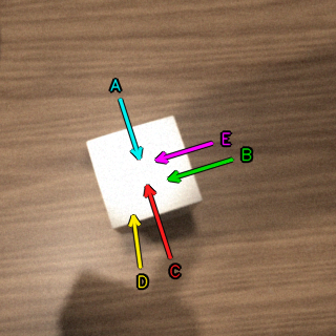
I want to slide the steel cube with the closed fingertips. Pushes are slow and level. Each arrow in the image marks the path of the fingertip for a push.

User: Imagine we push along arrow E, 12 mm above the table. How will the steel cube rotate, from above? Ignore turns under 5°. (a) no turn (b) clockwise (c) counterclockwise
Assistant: c
